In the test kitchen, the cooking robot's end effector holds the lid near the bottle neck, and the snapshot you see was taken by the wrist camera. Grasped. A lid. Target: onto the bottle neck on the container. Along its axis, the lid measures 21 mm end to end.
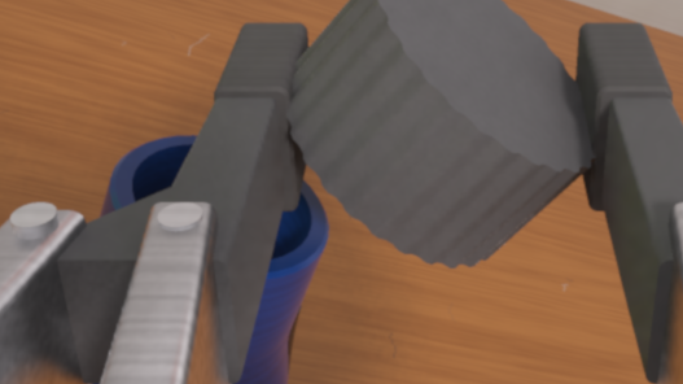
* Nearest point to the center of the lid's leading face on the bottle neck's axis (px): (255, 110)

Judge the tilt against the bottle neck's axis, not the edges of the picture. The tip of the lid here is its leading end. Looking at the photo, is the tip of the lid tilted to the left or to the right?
To the left.
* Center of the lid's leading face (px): (397, 154)
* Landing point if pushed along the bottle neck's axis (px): (360, 239)
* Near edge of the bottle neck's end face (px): (192, 262)
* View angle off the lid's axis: 60 degrees
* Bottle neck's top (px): (224, 199)

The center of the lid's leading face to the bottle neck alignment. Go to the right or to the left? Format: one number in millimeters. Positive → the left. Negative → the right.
21.0

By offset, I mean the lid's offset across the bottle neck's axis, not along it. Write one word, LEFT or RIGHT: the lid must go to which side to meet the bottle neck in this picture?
LEFT

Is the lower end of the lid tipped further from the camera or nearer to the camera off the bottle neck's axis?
Further

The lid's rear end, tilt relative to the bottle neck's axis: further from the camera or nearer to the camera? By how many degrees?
Nearer, 2 degrees
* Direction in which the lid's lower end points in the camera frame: [-0.63, 0.64, 0.44]
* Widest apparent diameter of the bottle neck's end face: 216 px
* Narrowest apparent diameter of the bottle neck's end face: 127 px
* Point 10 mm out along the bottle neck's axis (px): (243, 145)

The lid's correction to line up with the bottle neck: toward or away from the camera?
Toward

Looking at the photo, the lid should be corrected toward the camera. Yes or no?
Yes
